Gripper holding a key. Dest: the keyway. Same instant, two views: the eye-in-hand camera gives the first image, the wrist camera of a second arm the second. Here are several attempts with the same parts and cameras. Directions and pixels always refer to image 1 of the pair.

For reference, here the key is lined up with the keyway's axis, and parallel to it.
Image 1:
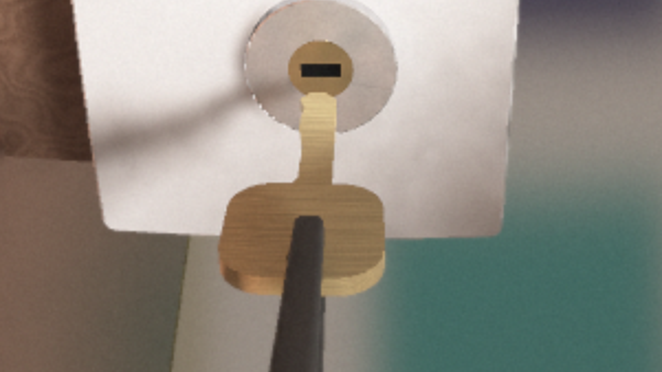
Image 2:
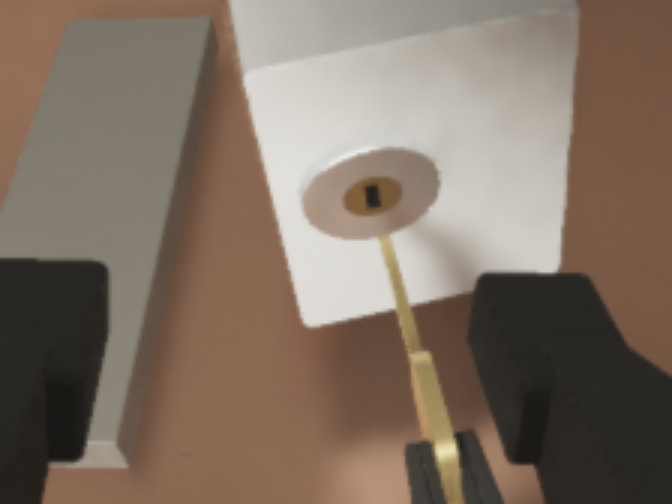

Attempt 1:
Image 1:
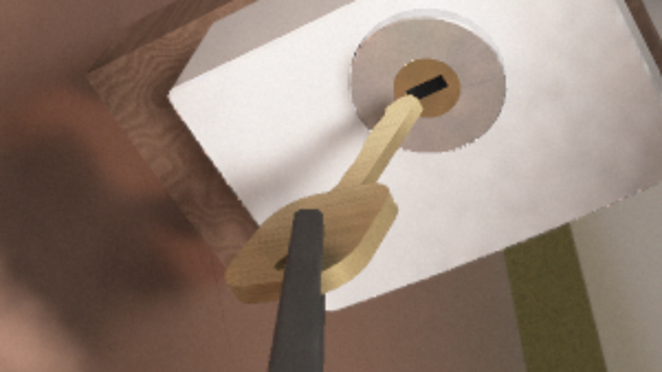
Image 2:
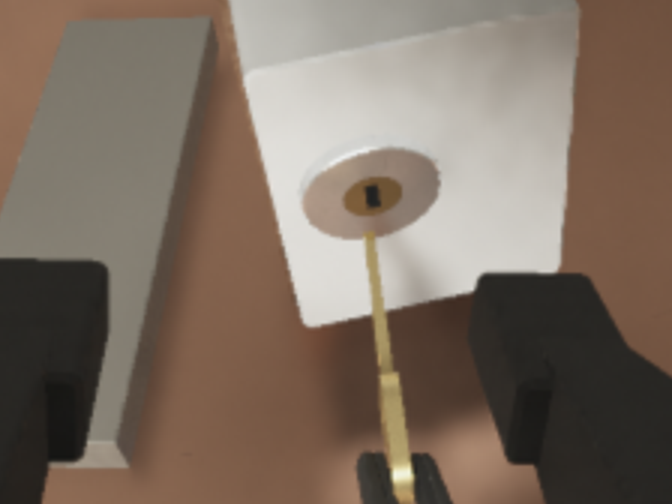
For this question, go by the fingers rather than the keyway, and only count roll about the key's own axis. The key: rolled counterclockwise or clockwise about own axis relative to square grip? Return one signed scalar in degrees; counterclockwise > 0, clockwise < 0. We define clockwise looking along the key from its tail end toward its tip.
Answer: 27

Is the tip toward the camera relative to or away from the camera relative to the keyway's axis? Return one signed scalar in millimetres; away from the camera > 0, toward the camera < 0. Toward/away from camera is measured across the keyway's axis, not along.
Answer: -1

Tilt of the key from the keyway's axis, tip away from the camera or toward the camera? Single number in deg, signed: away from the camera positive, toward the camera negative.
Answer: -3
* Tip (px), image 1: [408, 101]

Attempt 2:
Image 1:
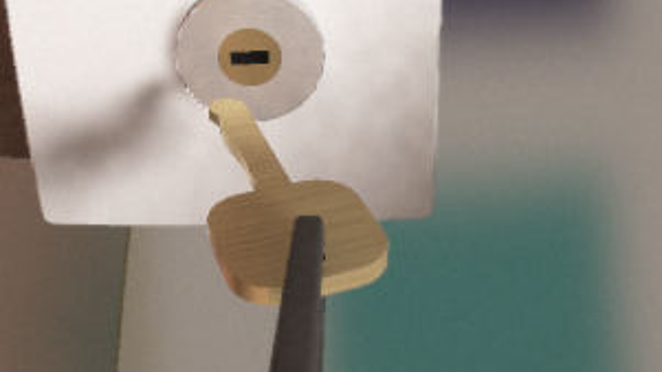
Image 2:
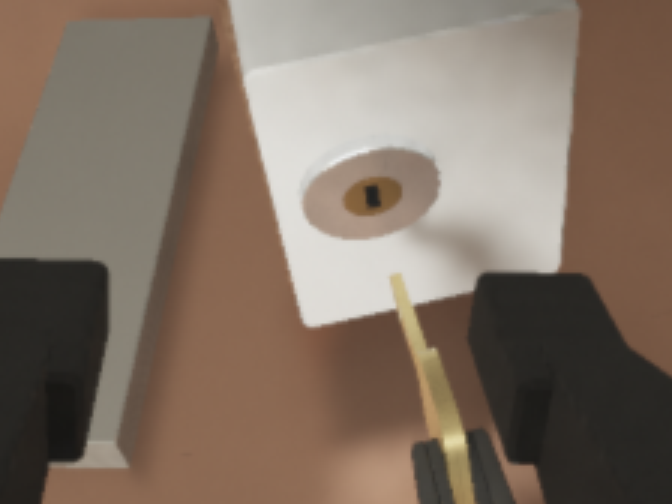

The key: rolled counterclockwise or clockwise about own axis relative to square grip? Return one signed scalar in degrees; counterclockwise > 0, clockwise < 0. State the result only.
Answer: 0

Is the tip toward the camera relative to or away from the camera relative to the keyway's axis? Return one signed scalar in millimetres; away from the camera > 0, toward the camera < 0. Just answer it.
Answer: 1
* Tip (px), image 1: [221, 103]

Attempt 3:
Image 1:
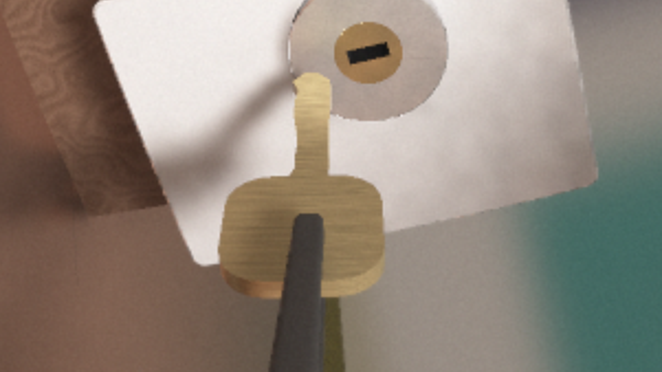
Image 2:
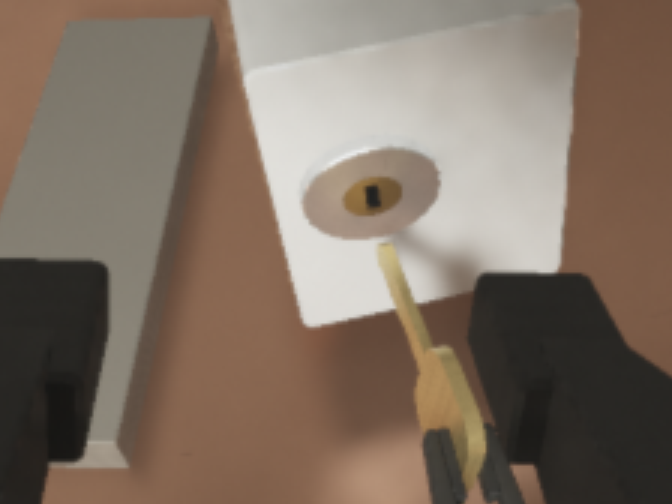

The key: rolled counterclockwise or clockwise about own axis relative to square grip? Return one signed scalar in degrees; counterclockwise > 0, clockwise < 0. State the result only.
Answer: 2

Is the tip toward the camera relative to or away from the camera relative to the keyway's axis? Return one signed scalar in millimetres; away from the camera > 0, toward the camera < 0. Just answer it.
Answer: 3

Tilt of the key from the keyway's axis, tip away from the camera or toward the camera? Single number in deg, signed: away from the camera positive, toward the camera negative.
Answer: -5
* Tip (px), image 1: [310, 77]
